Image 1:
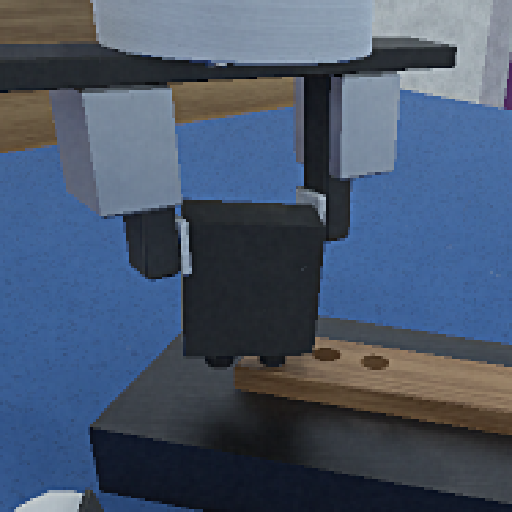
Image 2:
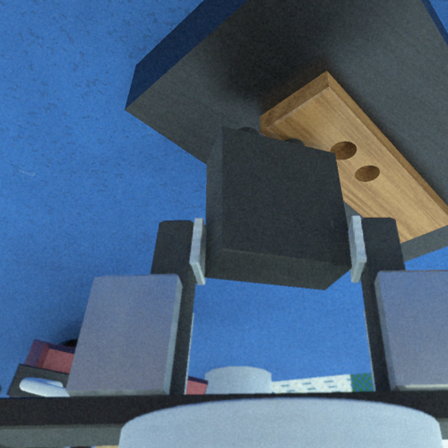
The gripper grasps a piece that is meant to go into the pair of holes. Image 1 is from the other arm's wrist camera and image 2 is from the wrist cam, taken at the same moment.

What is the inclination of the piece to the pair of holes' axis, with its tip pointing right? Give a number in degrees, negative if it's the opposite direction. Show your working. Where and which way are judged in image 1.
Tip at (246,361)
30 mm back along its center line: (250,273)
If it were straight, that would be at (243,272)
The difference has a component of 6.9 px right
At about 3.49 px/mm, that's 6.9 / 3.49 = 2.0 mm
Its tail end leans asin(2.0 / 30) = 4° that way, so its tip points left
Answer: -4
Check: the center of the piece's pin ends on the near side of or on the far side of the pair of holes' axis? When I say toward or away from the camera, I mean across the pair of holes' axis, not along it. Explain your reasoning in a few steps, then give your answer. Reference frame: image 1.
Image 1: tip at (246,361), pair of holes at (350,358)
Image 2: tip at (269,140), pair of holes at (355,162)
Let g be the gap along the axis, d the offset away from image 1's camera, and s the offset to the right in image 1
s ≈ -33.2 mm
In image 1 it looks -3.0 mm out along the axis: 0.87 g + 0.49 d + 0.04 s = -3.0
In image 2 it looks -12.5 mm out along the axis: 0.75 g - 0.44 d + 0.49 s = -12.5
Solving: g = 1.5 mm, d = -6.0 mm
Answer: Near side
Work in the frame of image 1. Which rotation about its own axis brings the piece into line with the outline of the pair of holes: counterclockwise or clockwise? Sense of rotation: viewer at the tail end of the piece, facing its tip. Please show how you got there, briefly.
Across its tip, its midline runs from (205,362) to (285,361)
Matched to the pair of holes, that would run from (208,353) to (283,370)
So it's rolled about 27° counterclockwise
Answer: Clockwise
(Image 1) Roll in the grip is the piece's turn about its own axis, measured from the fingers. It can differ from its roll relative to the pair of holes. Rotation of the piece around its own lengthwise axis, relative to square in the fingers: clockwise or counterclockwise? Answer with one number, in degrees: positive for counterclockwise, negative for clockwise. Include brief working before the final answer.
Across its tip, its midline runs from (205,362) to (285,361)
Square in the fingers, that would run from (210,371) to (279,353)
So it's rolled about 23° clockwise
Answer: -23
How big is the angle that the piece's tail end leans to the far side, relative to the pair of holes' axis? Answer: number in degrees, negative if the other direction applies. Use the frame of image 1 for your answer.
-1
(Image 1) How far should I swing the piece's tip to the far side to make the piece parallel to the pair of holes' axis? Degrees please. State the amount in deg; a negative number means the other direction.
-1
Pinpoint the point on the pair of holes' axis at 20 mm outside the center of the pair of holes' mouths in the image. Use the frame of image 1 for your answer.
(353,302)
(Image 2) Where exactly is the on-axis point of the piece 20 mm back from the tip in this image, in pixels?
(273,189)
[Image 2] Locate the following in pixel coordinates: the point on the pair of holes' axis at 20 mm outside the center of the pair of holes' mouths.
(363,207)
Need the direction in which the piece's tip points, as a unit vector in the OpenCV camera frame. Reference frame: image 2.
[-0.07, -0.86, 0.51]
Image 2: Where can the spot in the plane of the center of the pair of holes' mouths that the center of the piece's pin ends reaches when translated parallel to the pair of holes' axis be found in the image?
(269,137)
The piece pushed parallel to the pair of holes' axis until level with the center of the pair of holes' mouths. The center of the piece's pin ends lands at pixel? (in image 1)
(246,365)
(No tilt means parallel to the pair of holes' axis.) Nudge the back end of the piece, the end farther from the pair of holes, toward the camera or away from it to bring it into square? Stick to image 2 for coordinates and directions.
Toward the camera
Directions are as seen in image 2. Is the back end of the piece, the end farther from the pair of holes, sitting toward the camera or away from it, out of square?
Away from it
